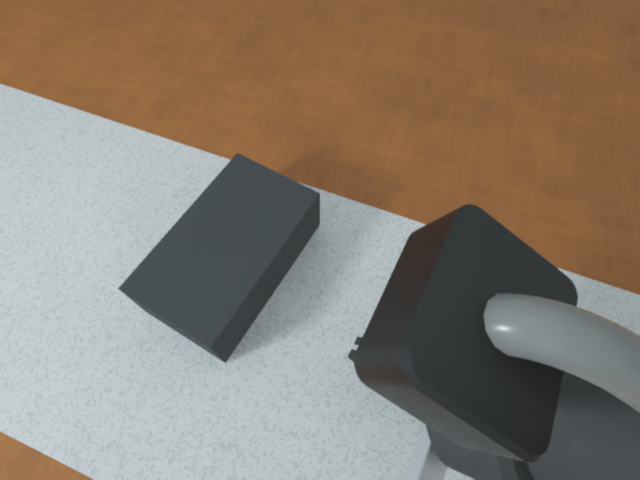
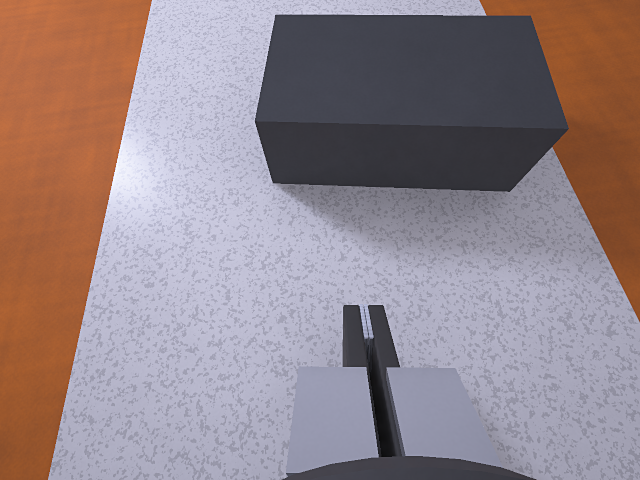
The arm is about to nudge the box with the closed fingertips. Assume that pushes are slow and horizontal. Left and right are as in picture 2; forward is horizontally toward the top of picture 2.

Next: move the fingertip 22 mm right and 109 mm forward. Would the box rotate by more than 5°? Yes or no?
No

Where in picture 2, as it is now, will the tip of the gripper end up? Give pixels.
(397, 88)

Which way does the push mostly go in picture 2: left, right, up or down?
up

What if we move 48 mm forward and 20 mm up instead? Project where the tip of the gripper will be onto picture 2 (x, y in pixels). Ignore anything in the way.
(359, 170)

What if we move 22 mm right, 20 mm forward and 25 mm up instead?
(445, 244)
